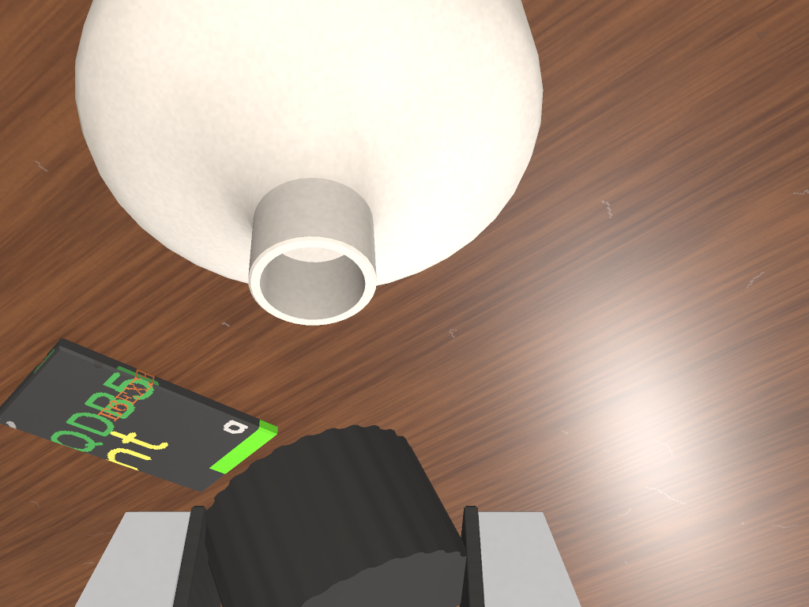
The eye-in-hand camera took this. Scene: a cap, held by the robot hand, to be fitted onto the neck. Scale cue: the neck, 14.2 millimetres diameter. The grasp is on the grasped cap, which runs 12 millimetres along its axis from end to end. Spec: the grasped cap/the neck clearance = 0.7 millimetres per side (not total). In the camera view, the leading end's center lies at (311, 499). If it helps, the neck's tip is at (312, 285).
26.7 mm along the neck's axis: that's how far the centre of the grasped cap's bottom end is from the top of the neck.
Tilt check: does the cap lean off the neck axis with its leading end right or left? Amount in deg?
Left, 21°

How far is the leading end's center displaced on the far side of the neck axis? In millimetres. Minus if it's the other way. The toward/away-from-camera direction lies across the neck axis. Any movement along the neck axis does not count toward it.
-0.3
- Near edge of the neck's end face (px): (313, 238)
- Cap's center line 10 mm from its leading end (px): (354, 598)
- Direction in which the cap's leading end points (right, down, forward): [-0.42, -0.68, 0.60]
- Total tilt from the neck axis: 21°
